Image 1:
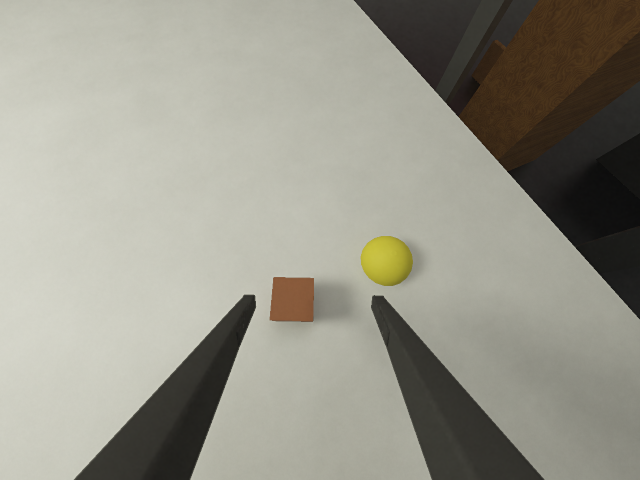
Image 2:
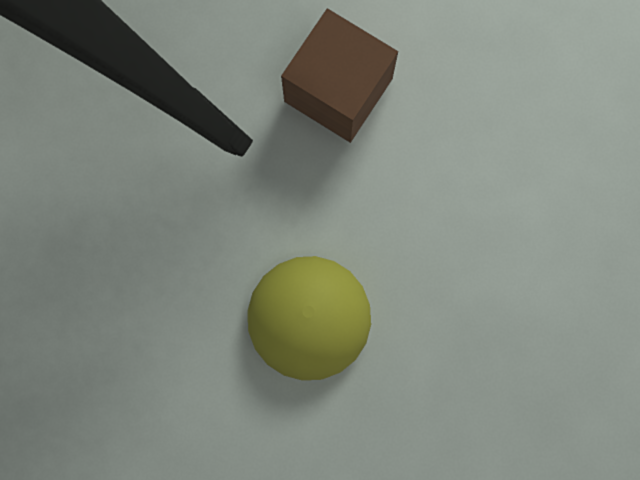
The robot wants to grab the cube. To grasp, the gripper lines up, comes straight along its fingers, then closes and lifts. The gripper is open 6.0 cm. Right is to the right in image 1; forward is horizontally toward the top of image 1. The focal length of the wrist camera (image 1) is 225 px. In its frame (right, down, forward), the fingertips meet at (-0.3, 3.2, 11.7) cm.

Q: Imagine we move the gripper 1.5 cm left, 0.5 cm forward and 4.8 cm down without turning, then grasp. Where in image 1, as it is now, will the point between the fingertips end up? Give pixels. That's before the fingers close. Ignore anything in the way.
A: (293, 300)

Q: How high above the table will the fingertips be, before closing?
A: 1.4 cm

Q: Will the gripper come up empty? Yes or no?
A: No
